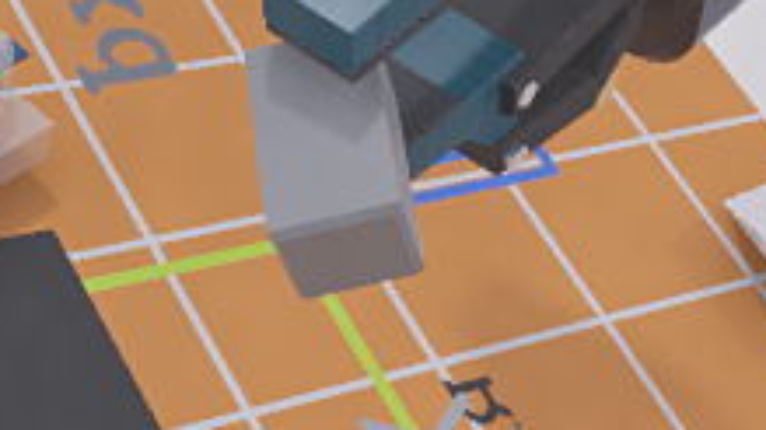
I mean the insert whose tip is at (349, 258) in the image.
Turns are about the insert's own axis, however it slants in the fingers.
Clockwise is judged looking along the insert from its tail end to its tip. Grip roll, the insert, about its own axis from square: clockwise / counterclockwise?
clockwise
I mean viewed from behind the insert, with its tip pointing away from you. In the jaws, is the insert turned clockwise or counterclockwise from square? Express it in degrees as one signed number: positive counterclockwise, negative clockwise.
-14.7
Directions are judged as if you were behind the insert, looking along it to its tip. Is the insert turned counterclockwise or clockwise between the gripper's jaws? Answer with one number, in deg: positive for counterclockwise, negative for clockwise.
-14.7
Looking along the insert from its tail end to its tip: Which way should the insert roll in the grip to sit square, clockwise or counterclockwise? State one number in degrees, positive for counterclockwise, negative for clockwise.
14.7
